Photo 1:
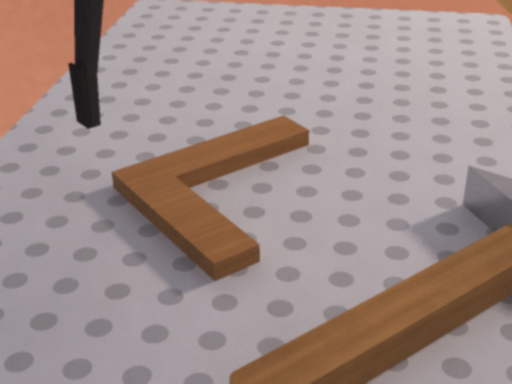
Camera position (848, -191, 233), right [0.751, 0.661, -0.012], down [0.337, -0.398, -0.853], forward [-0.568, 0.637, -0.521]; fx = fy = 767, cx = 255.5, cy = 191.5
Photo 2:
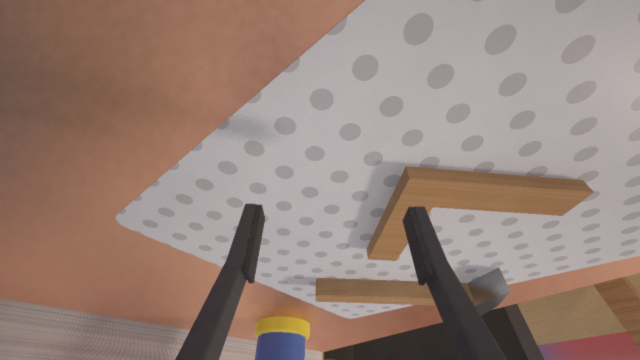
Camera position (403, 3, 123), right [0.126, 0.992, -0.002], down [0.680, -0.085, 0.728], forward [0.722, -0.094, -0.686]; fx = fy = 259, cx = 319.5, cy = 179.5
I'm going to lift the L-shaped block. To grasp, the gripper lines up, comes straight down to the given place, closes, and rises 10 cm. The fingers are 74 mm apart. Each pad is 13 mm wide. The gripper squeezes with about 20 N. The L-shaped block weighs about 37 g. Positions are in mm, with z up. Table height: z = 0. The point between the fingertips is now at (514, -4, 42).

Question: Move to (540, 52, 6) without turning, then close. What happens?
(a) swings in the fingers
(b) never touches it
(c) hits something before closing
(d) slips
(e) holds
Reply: c

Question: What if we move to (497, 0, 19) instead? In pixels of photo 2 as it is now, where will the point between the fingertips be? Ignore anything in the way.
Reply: (337, 157)
